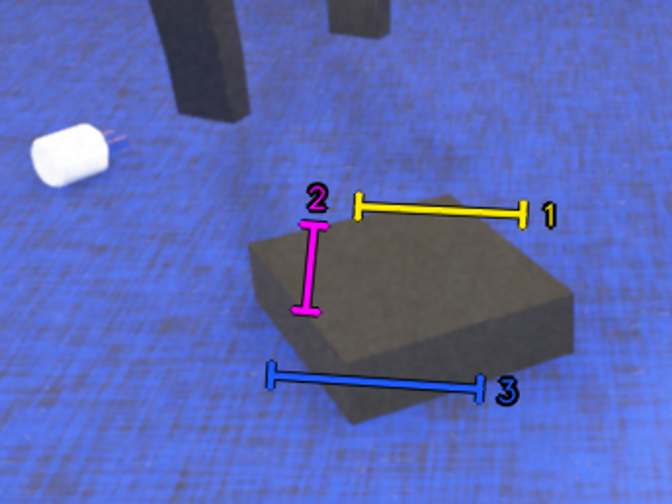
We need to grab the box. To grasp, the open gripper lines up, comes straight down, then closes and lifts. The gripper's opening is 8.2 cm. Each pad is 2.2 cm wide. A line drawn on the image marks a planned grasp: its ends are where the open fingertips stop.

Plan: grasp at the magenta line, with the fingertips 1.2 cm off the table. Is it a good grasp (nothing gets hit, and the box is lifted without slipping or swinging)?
No
